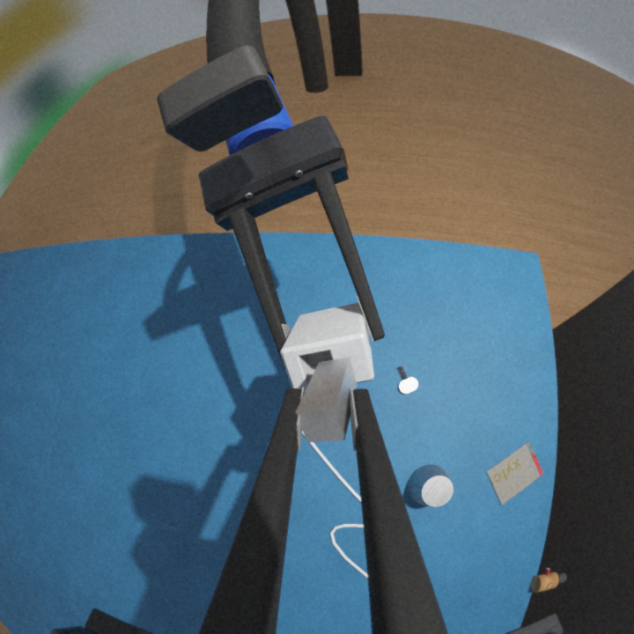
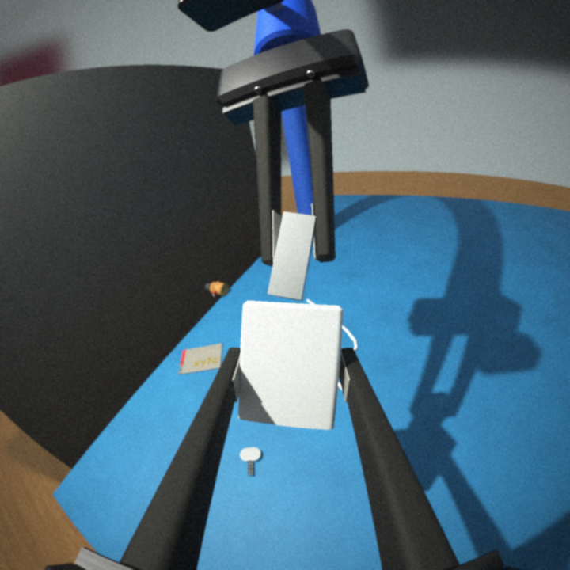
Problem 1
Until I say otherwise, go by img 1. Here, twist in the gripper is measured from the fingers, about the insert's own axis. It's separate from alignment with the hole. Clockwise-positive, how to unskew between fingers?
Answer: +16°

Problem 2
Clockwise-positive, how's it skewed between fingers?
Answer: -16°

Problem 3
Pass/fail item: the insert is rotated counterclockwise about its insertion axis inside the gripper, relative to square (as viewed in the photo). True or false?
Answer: True

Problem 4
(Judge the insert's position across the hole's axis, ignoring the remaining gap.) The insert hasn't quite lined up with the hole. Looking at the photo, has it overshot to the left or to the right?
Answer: It has overshot to the right.

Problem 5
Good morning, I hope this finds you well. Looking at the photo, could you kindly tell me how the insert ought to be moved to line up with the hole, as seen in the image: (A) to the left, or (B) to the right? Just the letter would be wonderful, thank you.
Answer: A

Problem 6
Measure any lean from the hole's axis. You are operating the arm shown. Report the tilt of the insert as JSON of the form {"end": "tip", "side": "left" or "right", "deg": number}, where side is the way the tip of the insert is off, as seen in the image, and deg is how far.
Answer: {"end": "tip", "side": "right", "deg": 6}

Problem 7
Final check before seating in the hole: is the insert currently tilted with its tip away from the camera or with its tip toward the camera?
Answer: It is tilted with its tip 3° toward the camera.

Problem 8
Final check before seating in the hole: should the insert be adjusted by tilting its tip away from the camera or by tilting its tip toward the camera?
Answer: It should be adjusted by tilting its tip 3° away from the camera.

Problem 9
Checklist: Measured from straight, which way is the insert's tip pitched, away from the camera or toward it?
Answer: The tip is pitched 3° toward the camera.
